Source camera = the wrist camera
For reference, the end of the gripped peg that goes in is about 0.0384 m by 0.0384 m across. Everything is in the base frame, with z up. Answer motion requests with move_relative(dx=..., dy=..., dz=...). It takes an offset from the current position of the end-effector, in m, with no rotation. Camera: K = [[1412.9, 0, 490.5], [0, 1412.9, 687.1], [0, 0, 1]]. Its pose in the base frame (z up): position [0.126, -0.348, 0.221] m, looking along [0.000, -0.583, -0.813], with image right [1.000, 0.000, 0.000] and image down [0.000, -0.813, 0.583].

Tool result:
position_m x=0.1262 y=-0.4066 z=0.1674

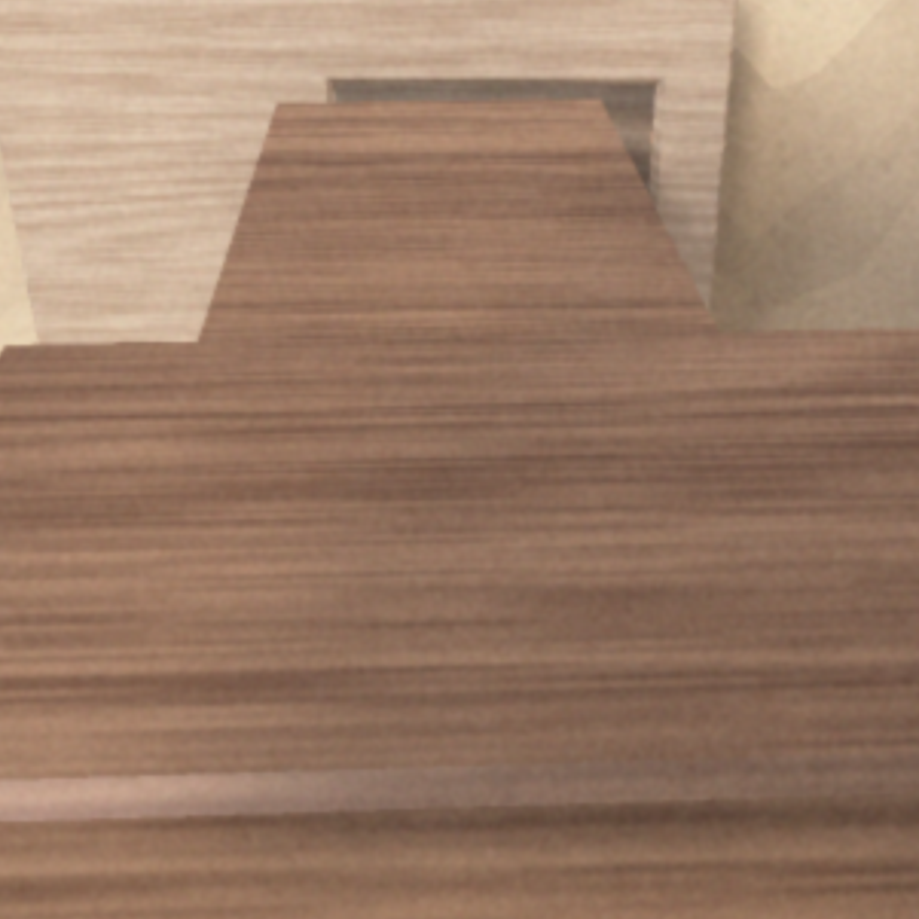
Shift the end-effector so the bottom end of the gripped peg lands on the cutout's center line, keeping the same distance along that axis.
move_relative(dx=0.0067, dy=-0.0006, dz=0.0000)
